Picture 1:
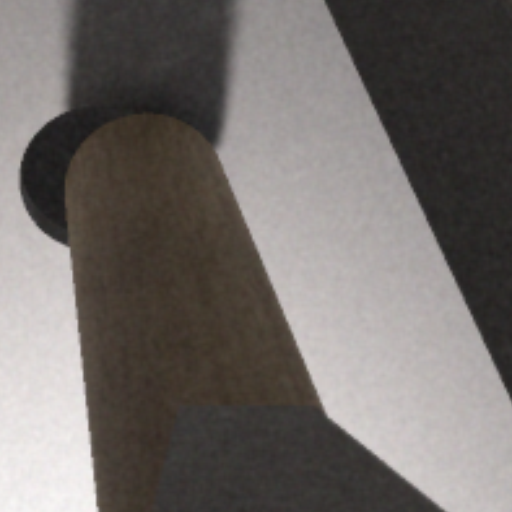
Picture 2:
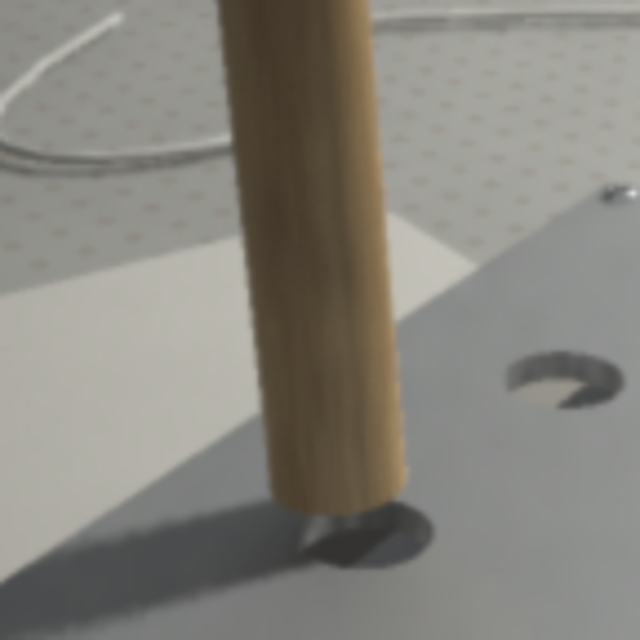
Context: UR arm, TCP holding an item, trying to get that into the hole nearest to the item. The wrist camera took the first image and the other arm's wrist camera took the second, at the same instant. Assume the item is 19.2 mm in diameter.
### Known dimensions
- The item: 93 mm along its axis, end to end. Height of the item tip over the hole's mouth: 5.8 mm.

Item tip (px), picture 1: (144, 190)
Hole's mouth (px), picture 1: (98, 180)
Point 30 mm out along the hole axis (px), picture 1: (99, 286)
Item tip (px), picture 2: (338, 482)
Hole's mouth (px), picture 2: (364, 532)
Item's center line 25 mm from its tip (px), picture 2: (323, 321)
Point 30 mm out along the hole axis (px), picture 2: (361, 342)
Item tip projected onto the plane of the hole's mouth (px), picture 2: (339, 517)
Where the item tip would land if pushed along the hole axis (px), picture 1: (143, 172)
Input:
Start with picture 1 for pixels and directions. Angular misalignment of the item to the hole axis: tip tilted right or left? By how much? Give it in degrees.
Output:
3° left
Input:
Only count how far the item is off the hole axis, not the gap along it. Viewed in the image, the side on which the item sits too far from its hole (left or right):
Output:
Right
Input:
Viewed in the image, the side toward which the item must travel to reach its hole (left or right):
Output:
Left
